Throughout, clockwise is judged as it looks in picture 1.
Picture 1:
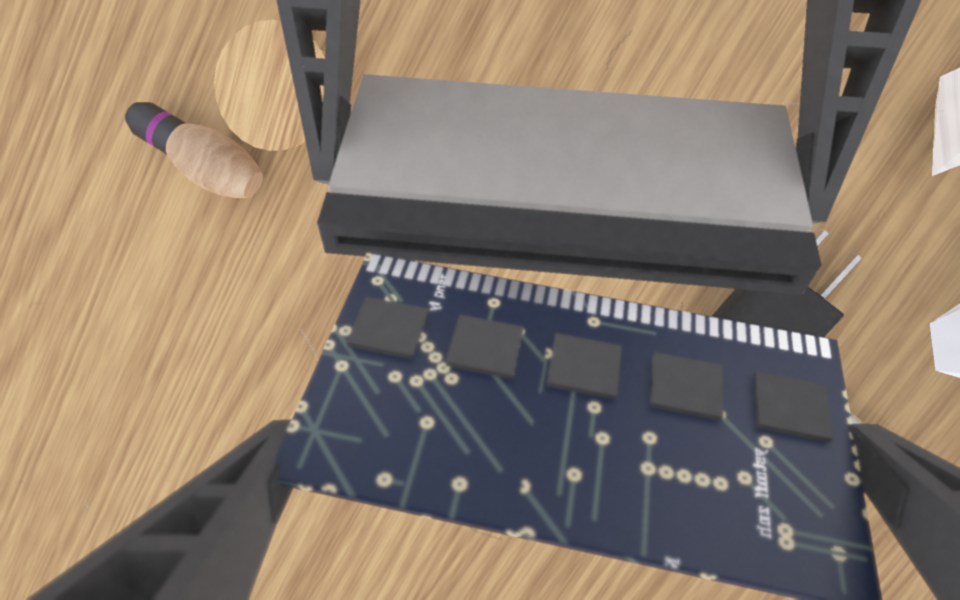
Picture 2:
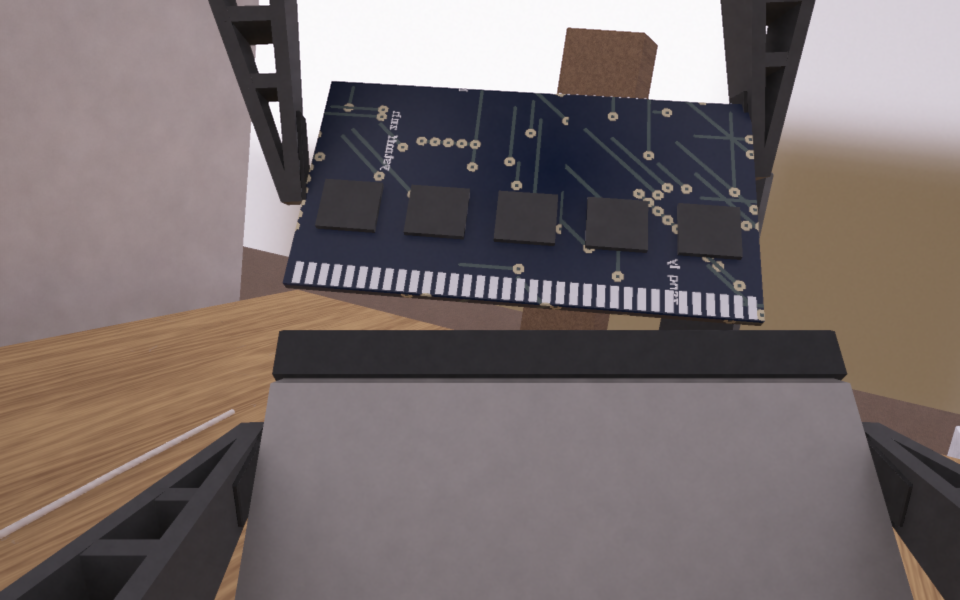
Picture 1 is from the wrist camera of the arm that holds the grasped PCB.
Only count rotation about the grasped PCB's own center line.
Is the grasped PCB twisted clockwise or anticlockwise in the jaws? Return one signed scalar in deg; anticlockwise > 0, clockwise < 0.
-4
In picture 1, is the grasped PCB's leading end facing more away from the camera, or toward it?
away
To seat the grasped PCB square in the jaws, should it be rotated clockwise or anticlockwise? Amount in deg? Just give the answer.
4° anticlockwise
